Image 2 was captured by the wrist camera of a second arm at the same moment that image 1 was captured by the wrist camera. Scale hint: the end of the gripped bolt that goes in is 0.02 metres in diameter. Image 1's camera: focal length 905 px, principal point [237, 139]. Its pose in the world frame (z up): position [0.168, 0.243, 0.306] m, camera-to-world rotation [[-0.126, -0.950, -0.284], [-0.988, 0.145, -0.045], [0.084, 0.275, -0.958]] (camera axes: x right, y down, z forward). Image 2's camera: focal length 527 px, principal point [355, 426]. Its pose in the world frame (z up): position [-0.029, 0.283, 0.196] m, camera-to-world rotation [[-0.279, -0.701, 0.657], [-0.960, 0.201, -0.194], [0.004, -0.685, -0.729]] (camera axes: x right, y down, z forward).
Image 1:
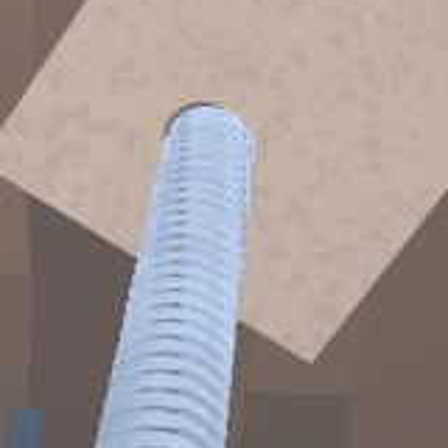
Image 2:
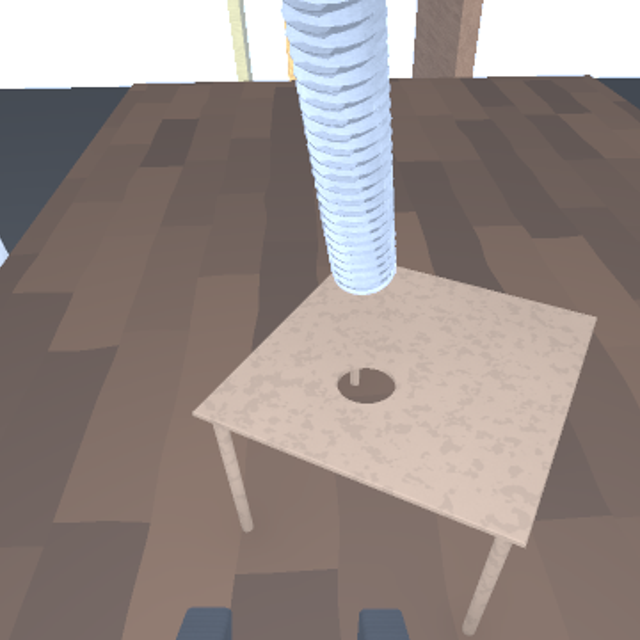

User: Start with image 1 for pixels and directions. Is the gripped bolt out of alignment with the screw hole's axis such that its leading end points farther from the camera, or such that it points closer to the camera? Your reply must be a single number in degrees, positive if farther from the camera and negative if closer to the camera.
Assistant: -17
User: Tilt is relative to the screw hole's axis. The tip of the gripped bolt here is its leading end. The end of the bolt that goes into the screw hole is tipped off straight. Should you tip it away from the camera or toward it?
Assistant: away
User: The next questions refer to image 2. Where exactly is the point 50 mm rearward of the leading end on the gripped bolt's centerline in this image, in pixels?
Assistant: [346, 119]
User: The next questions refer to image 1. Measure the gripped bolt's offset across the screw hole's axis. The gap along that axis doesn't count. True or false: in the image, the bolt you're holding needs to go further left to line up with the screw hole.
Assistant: True
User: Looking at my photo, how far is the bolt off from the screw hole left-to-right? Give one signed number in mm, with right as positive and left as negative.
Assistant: +2 mm
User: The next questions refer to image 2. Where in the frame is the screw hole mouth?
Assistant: [366, 383]
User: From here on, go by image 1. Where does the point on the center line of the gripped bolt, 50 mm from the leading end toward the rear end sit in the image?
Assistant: [184, 298]
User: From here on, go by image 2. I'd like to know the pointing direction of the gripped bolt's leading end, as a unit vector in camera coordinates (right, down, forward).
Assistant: [0.09, 0.40, 0.91]
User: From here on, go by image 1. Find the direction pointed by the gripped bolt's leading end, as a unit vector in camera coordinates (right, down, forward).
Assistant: [0.06, -0.56, 0.83]
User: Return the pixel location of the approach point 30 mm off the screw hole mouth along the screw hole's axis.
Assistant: [207, 174]
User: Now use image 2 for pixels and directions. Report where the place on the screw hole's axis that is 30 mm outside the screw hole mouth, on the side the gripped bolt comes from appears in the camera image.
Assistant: [368, 309]
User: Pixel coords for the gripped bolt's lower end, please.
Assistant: [364, 270]
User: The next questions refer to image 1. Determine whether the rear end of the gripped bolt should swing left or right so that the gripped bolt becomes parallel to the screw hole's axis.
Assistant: right
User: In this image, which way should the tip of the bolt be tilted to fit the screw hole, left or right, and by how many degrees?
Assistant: Left, 11 degrees
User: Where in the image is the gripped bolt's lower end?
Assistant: [210, 141]
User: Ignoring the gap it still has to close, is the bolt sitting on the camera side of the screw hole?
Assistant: Yes
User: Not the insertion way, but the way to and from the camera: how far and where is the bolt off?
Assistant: 10 mm too close to the camera
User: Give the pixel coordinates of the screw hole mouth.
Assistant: [201, 139]
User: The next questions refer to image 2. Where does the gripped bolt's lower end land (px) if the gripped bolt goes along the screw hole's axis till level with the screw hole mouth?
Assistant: [362, 364]
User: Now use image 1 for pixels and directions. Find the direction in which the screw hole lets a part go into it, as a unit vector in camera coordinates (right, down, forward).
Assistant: [-0.08, -0.28, 0.96]
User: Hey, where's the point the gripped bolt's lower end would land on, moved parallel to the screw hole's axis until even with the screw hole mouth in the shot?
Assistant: [202, 102]
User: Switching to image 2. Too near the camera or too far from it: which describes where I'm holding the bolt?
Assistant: Too far from it.
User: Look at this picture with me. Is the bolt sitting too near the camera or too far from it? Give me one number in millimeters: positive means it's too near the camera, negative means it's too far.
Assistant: -10 mm
